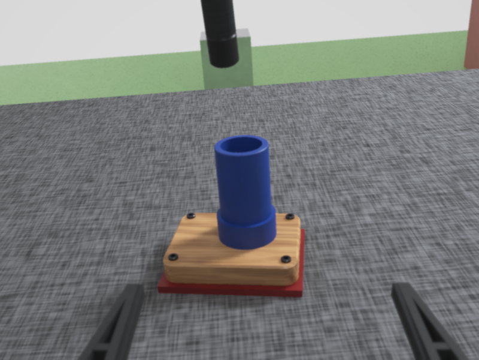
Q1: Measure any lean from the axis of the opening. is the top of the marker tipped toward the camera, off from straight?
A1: yes
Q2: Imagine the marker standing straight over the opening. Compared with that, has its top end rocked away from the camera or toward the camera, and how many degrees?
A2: Toward the camera, 12 degrees.
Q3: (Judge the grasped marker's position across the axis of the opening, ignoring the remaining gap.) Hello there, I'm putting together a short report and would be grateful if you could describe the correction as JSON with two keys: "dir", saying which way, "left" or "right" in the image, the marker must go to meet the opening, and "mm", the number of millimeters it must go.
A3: {"dir": "right", "mm": 4.7}
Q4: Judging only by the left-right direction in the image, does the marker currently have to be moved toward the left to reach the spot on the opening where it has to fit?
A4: No
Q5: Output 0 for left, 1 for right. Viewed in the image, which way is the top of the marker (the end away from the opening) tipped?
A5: 0
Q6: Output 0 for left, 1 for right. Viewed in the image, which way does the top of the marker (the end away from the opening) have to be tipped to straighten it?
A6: 1
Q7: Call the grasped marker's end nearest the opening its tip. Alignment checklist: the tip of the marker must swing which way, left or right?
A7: left
